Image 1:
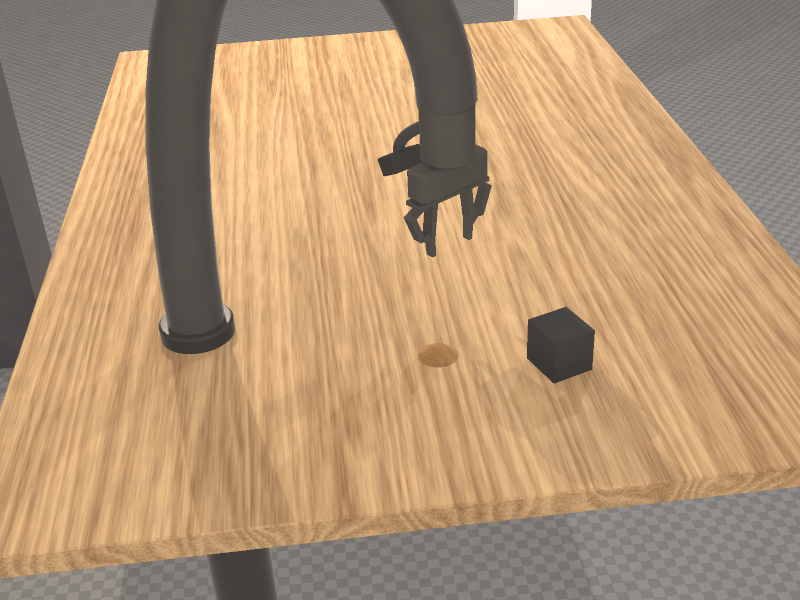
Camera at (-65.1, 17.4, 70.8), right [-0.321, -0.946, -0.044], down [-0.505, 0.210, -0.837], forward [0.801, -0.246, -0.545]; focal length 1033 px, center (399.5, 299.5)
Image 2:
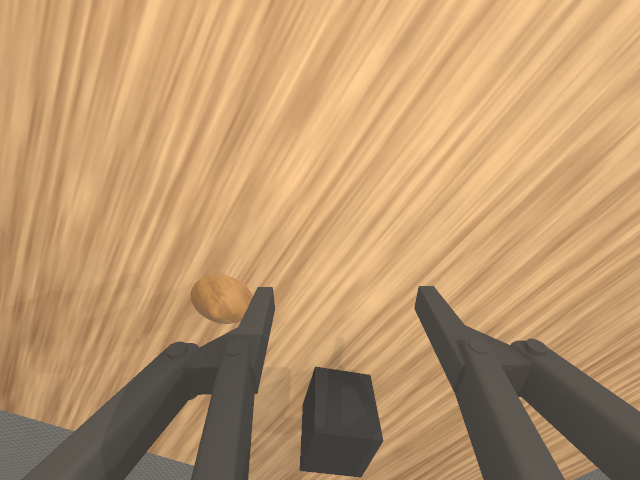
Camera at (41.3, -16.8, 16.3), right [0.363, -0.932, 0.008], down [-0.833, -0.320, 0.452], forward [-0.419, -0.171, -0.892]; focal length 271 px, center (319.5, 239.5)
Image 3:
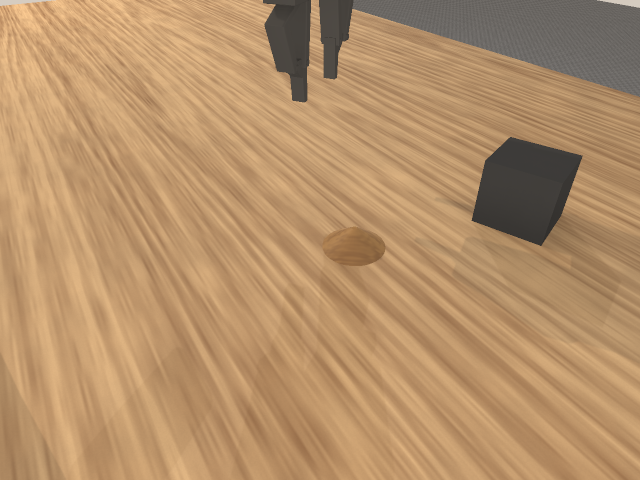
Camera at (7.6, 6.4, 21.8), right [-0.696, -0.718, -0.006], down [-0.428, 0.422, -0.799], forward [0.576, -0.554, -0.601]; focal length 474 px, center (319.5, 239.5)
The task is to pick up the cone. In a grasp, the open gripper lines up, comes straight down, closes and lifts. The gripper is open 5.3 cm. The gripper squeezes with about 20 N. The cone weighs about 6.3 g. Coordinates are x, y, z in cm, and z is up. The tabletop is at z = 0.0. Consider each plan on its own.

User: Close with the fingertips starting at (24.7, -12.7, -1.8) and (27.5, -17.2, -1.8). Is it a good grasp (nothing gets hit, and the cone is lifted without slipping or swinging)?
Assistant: No.

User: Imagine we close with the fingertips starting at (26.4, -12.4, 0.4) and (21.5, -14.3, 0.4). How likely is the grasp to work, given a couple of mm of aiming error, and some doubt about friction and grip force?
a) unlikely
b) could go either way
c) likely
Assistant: a
